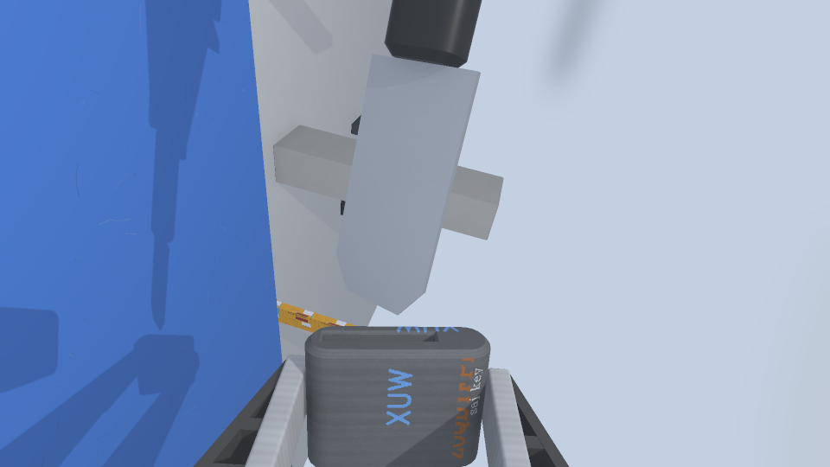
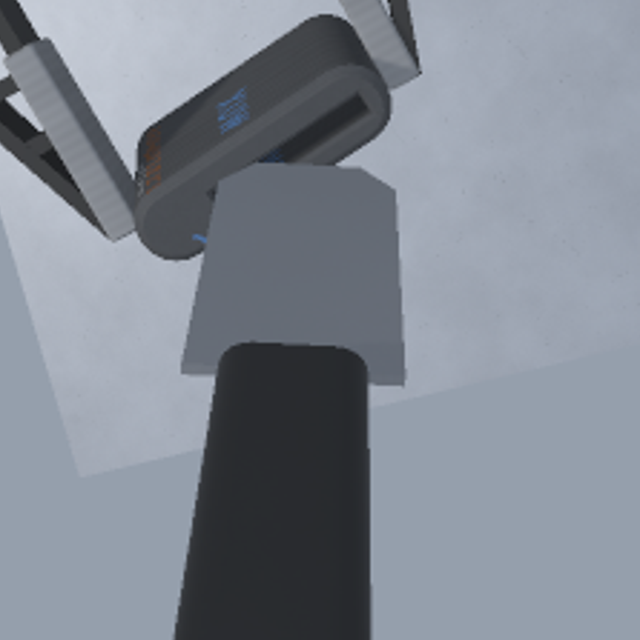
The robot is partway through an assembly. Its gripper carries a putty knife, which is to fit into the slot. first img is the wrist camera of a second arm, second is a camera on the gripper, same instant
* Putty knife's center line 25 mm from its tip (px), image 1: [392, 204]

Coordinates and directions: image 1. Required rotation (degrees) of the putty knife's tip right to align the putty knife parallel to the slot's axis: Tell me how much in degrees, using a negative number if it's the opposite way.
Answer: 10

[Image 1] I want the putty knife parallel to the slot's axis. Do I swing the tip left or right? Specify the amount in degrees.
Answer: 10° right
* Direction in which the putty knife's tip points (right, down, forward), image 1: [-0.22, 0.94, 0.27]
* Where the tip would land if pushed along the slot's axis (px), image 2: [302, 146]
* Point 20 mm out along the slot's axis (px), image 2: [304, 199]
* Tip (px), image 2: [308, 167]
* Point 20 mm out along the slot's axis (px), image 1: [382, 262]

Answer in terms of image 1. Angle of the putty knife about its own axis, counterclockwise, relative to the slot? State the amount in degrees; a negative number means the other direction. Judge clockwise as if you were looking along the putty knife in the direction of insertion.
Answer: -36

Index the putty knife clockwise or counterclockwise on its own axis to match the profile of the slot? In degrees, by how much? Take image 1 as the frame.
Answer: 36° counterclockwise
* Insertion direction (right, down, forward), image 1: [-0.06, 0.95, 0.30]
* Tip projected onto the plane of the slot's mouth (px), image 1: [371, 335]
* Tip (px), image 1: [372, 301]

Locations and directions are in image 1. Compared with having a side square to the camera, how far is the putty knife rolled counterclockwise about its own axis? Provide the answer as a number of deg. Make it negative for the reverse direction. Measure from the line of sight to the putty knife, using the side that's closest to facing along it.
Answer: -32
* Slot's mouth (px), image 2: [291, 153]
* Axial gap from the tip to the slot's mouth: 9.6 mm

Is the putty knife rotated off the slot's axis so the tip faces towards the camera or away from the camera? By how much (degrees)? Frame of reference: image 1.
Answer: 0°
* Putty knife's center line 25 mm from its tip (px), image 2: [302, 245]
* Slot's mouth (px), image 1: [379, 335]
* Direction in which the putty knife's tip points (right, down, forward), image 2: [0.03, -0.48, 0.88]
